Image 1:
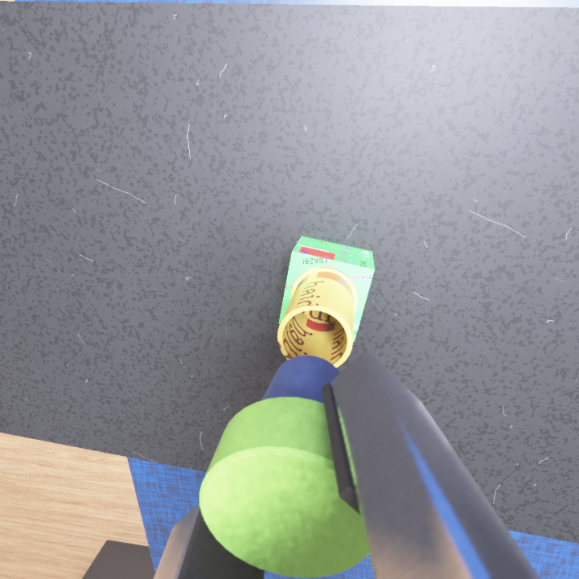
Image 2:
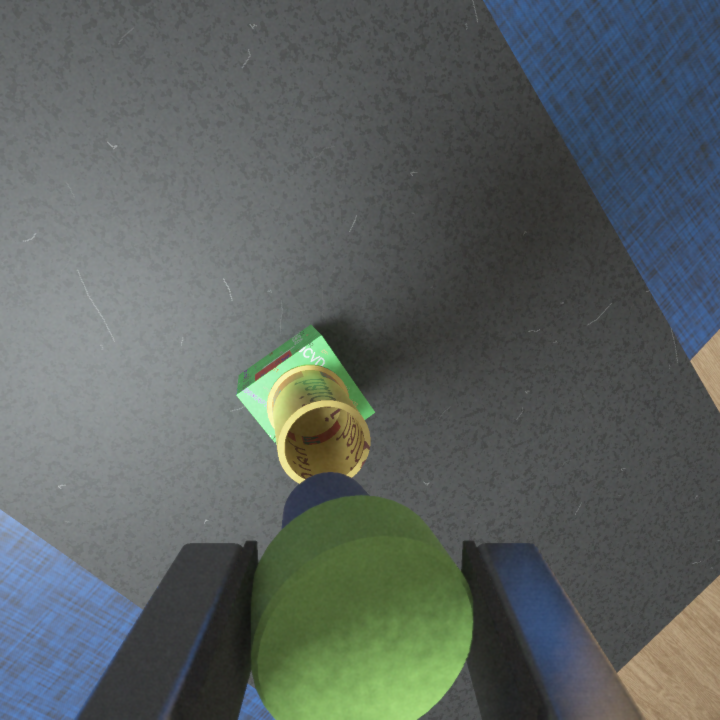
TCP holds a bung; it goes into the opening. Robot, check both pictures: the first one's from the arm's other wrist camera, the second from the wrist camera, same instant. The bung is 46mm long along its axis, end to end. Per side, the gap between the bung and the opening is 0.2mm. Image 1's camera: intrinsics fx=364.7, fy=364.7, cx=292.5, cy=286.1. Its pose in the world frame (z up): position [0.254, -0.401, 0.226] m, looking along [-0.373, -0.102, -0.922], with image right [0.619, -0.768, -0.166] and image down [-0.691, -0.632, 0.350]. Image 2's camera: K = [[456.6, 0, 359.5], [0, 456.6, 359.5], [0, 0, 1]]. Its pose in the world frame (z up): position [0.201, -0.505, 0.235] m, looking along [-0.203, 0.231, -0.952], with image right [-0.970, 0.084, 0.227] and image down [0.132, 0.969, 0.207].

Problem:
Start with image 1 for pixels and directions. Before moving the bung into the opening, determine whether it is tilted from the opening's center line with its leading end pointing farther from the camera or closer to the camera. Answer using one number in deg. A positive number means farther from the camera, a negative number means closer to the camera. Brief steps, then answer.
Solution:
If it were straight, the bung would be seen about 36° from end-on
It's seen about 38° from end-on
Its back end leans 38 - 36 = 2° farther from the camera, so its leading end points closer to the camera
=> -2

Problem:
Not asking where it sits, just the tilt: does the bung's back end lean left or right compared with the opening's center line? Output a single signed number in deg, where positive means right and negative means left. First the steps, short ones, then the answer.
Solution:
Leading end at [309, 385]
30 mm back along its center line: [296, 459]
If it were straight, that would be at [294, 456]
The difference has a component of 3.3 px right
At about 3.98 px/mm, that's 3.3 / 3.98 = 0.8 mm
Its back end leans asin(0.8 / 30) = 2° that way, so its leading end points left
=> 2

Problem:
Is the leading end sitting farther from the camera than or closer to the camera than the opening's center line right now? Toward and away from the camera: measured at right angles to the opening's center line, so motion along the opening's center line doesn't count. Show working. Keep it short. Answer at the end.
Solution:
Image 1: leading end at [309, 385], opening at [314, 339]
Image 2: leading end at [326, 513], opening at [325, 445]
Let g be the gap along the axis, d the offset away from image 1's camera, and s the offset to the right in image 1
s ≈ 1.7 mm
In image 1 it looks 14.8 mm out along the axis: 0.49 g + 0.87 d - 0.01 s = 14.8
In image 2 it looks -6.3 mm across the axis (right is positive): 0.97 d - 0.26 s = -6.3
Solving: g = 41.0 mm, d = -6.0 mm
=> closer

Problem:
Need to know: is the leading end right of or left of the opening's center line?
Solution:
right
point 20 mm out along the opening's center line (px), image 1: [308, 364]
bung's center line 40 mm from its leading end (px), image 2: [362, 621]
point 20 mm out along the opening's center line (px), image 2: [335, 470]
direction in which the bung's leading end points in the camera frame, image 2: [-0.23, -0.17, 0.96]
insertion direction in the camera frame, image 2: [-0.23, -0.21, 0.95]
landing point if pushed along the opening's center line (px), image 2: [308, 452]
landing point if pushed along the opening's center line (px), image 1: [320, 328]

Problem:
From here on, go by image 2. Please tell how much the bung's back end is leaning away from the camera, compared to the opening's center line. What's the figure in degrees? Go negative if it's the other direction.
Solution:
-2

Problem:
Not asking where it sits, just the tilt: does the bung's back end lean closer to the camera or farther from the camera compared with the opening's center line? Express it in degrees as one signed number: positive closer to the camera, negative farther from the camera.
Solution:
2
